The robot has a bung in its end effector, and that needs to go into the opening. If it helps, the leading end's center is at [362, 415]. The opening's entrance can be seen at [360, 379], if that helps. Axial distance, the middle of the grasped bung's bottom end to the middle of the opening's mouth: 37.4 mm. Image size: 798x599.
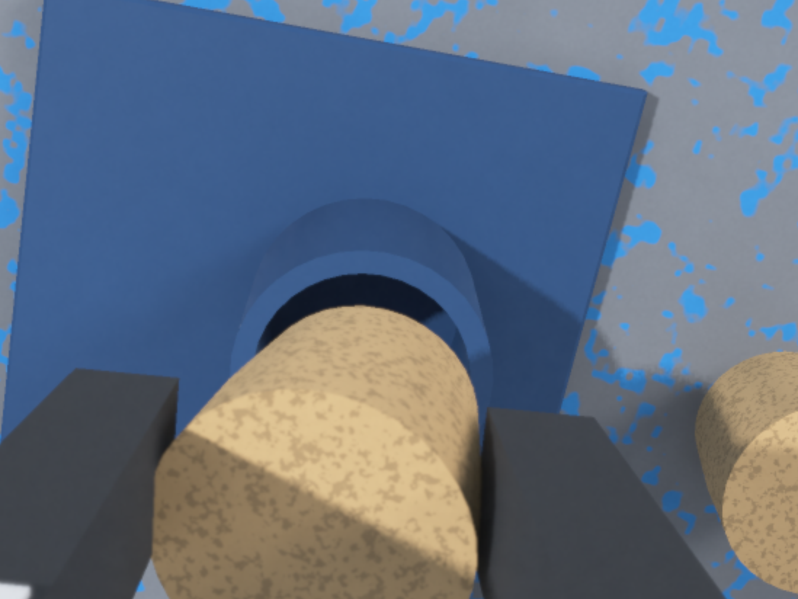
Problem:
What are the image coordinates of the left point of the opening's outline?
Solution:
[252, 376]

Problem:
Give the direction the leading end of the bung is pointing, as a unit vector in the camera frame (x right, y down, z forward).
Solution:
[0.24, -0.41, 0.88]

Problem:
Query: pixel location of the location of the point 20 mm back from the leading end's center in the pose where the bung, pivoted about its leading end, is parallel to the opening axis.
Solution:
[360, 480]

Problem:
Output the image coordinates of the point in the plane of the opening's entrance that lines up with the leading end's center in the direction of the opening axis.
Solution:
[364, 324]

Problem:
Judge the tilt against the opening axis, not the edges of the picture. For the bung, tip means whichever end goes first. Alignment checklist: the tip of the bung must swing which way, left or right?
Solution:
left

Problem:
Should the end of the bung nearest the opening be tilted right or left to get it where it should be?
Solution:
left

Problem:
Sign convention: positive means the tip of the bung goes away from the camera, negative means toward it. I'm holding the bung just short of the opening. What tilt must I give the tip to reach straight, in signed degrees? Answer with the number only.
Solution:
3

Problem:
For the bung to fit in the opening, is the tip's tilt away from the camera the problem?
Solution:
No

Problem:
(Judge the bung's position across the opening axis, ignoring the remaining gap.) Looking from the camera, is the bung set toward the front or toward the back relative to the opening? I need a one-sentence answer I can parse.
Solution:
It is set toward the front.

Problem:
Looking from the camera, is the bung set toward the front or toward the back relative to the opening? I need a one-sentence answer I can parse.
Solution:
It is set toward the front.
